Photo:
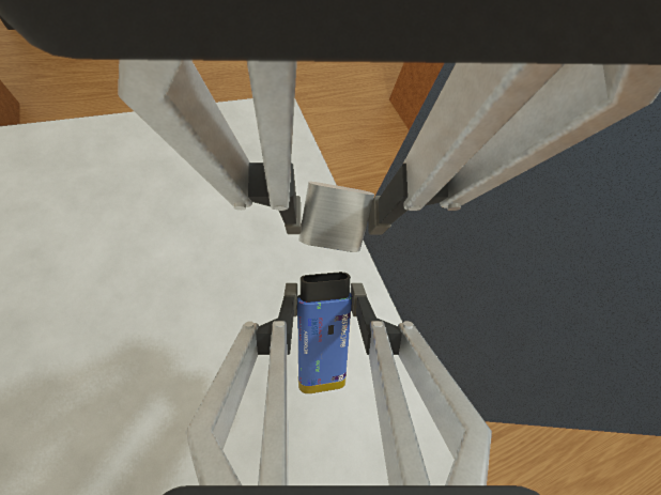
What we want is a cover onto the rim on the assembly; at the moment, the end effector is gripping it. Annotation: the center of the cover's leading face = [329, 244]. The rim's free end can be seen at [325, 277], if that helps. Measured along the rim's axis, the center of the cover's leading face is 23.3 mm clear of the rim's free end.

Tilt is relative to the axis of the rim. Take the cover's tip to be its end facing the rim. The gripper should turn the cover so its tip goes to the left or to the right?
So the tip goes to the right.

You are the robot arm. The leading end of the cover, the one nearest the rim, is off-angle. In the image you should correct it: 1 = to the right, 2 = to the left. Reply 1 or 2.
1

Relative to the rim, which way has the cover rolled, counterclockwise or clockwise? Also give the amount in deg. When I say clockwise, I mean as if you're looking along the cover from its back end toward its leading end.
Clockwise, 11 degrees

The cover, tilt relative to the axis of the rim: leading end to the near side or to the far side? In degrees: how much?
Near side, 4 degrees

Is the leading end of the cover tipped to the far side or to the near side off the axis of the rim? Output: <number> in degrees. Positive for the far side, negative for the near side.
-4

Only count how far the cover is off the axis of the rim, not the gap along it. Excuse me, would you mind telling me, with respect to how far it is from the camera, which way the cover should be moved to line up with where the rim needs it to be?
Farther from the camera

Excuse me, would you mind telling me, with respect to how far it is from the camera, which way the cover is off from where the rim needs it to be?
Too near the camera

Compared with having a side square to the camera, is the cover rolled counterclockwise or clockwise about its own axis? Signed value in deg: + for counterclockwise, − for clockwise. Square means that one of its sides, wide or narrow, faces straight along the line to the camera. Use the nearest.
8

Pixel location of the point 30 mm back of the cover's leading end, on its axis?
[341, 190]

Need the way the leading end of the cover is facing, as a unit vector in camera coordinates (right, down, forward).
[-0.18, 0.91, 0.37]

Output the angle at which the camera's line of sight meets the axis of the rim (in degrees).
63 degrees

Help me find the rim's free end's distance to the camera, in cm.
17.9 cm

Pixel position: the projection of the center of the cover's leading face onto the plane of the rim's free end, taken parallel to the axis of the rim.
[328, 281]

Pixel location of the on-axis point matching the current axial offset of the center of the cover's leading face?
[326, 241]

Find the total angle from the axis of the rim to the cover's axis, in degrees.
10 degrees
